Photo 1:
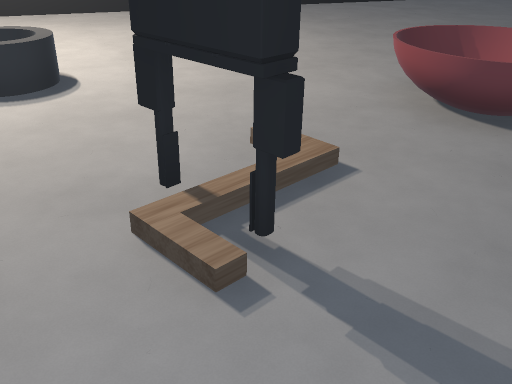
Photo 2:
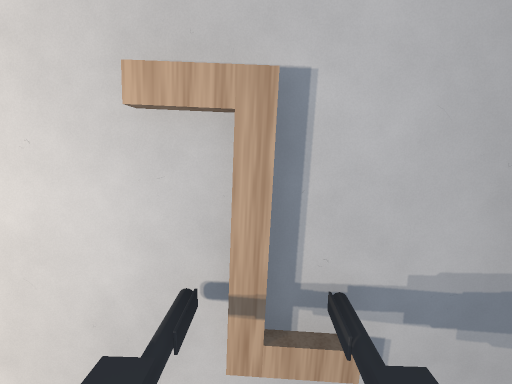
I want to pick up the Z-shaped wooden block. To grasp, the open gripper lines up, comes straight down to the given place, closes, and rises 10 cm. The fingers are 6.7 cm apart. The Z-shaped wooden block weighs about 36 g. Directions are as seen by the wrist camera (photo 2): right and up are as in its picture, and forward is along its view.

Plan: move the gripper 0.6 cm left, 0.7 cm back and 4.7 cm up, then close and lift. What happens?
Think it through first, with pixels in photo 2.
Open fingertips: [182, 207] and [319, 209]
Their height above the table: 0.7 cm
Way in: clear.
The fingers overlap it by 0.5 cm from their tips.
Width at the pads: 1.8 cm
Once gripped, the pads press on it head-on.
Weight: about 36 g
Center of mass: [250, 231], 1.2 cm horizontally from the middle of where it's gripped
The pads can hold that.
Answer: It's held firmly, and lifts cleanly.

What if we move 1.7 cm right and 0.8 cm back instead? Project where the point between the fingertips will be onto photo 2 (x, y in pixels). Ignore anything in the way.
[298, 305]

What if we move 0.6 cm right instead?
[273, 299]

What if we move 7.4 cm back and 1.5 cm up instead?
[270, 364]

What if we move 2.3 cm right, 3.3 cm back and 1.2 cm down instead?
[324, 364]
